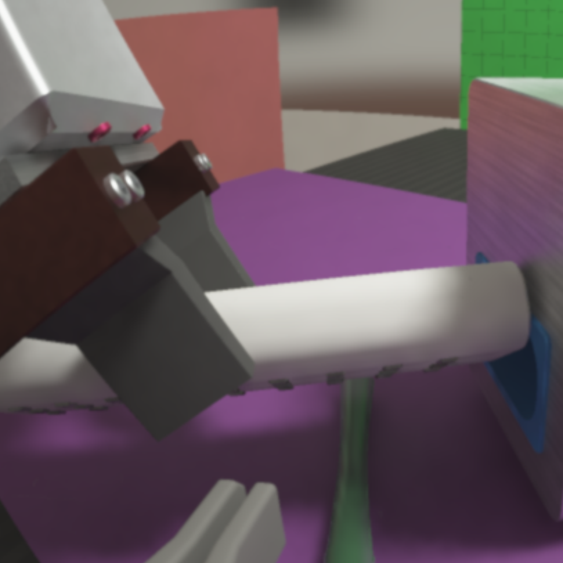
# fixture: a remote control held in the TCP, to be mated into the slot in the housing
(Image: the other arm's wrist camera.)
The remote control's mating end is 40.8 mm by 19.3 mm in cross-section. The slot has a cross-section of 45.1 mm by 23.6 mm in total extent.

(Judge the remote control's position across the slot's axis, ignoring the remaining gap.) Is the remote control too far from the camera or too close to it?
Too close to the camera, by 3 mm.
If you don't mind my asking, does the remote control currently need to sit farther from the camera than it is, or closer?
farther
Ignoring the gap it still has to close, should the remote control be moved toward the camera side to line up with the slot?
No
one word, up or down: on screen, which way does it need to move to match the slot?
down
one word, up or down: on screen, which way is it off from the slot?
up
